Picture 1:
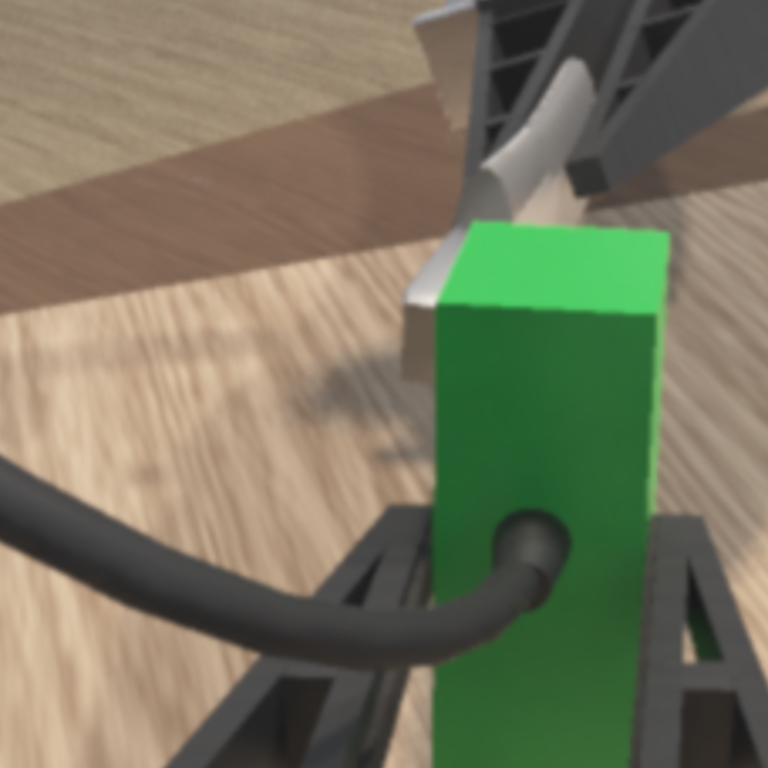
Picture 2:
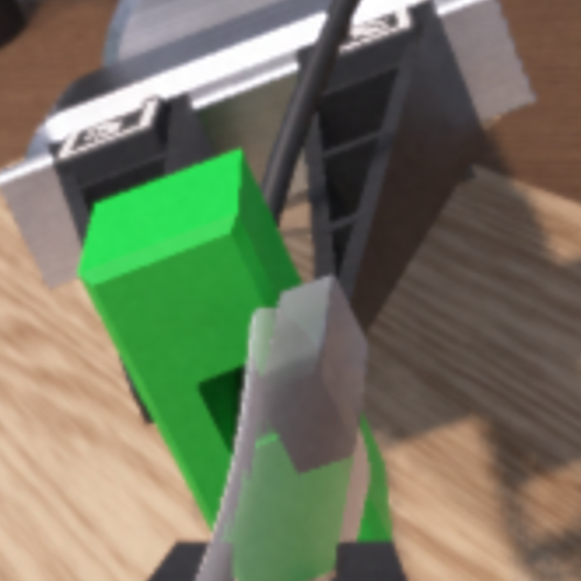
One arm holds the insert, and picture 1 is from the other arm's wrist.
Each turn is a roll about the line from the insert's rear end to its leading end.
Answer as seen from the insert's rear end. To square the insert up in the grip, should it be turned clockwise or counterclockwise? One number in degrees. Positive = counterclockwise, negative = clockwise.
-23

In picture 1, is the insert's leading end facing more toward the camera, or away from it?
toward

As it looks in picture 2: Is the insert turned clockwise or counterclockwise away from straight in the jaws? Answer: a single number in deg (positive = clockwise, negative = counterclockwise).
-23

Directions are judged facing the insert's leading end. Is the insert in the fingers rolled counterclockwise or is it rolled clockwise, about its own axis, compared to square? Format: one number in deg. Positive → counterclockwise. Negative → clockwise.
-23

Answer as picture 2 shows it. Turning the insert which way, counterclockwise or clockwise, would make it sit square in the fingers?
clockwise
